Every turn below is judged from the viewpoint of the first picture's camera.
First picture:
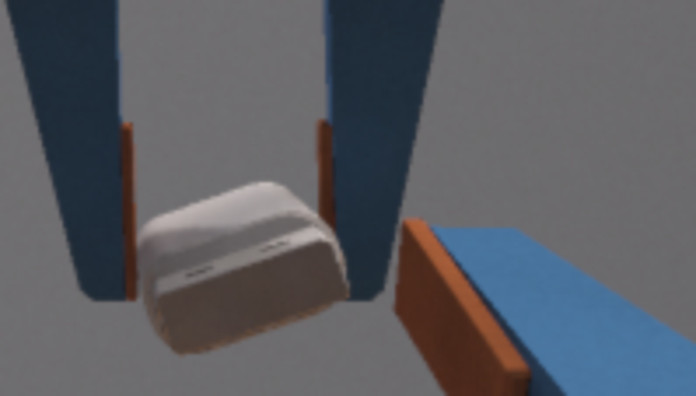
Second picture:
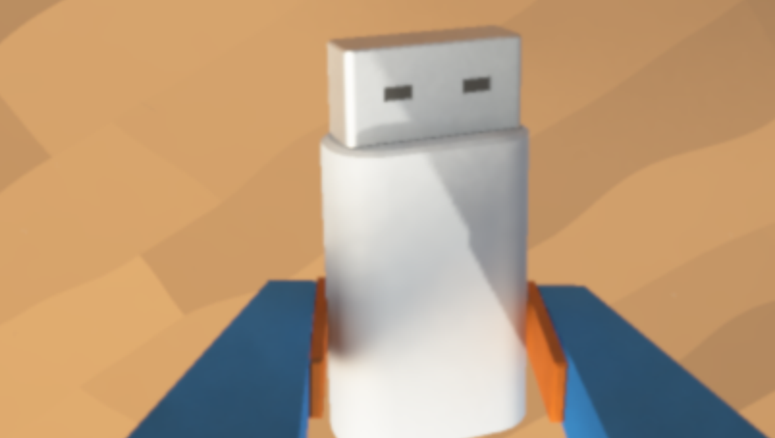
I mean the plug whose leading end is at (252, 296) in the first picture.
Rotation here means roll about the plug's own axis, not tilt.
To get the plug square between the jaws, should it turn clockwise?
Yes

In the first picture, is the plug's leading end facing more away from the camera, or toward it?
Toward

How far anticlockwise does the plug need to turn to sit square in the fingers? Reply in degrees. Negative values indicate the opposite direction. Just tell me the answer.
-18.5
